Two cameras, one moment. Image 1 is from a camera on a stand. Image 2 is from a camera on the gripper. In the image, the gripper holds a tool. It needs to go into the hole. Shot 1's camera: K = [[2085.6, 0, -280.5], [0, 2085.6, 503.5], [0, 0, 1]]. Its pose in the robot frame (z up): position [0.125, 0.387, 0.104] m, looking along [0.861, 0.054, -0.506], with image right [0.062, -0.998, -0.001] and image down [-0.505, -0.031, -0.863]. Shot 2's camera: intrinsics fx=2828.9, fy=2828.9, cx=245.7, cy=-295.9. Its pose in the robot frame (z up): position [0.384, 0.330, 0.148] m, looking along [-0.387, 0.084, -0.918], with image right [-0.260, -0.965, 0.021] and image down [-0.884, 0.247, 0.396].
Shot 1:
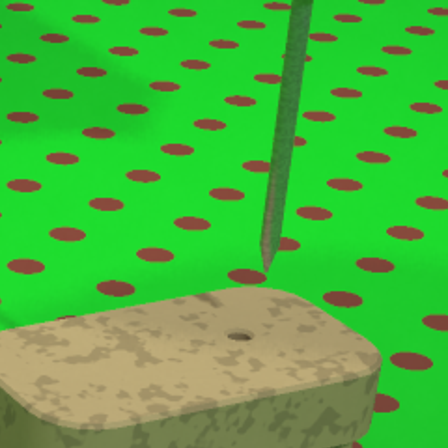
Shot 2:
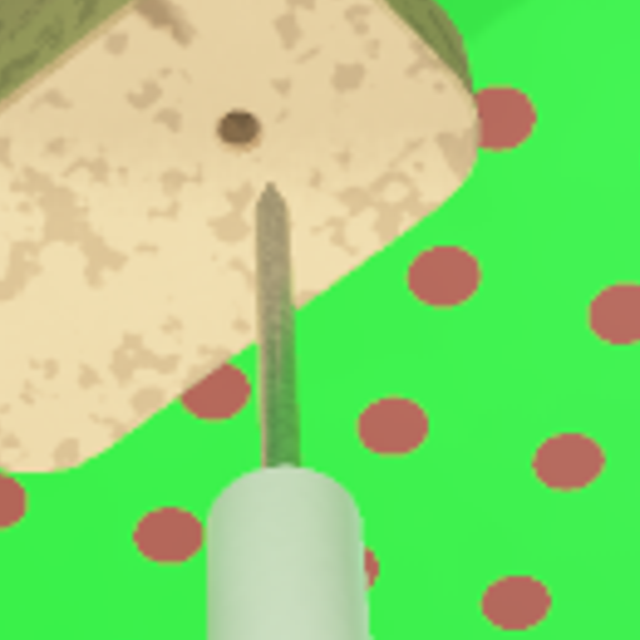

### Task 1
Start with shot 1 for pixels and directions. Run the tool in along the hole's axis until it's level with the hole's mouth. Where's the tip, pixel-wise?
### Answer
(257, 333)
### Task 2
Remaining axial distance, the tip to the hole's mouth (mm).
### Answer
6 mm
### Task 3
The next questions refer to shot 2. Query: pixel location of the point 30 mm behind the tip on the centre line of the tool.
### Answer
(285, 569)
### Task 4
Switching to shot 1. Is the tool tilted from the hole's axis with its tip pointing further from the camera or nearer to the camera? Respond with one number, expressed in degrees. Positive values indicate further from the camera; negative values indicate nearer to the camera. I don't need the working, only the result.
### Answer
-1
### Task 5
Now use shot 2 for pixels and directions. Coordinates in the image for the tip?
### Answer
(270, 183)
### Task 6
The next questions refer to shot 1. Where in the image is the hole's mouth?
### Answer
(239, 334)
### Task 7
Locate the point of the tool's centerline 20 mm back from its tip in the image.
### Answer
(294, 61)
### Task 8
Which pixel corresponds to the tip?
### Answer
(265, 272)
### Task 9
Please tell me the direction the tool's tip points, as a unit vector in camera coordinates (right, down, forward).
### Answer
[0.00, 0.87, 0.49]
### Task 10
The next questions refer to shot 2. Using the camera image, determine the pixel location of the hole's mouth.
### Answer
(237, 131)
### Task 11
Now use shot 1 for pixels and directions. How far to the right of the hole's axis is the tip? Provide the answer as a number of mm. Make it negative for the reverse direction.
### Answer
2
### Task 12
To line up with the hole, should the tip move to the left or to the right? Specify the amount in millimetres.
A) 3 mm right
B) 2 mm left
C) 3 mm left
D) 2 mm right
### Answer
B
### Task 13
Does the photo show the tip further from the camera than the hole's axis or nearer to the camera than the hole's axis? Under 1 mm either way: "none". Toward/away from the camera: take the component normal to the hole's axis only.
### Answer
none
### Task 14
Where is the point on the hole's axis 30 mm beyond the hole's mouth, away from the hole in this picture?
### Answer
(282, 21)
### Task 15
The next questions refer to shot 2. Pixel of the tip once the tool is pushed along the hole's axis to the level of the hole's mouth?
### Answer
(266, 118)
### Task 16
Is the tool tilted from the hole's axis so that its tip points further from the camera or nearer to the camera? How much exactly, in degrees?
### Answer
further, 1°
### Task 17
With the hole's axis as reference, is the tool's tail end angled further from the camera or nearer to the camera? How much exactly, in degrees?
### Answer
nearer, 1°
